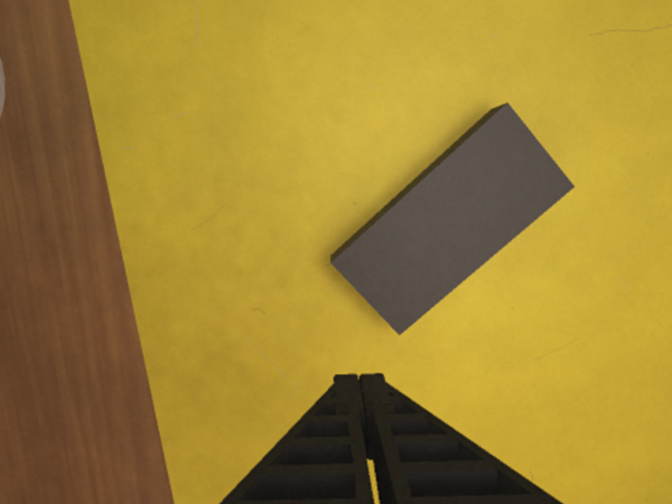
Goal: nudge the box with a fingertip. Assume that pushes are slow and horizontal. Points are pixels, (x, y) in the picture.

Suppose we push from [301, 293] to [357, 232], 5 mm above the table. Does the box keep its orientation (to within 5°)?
No.
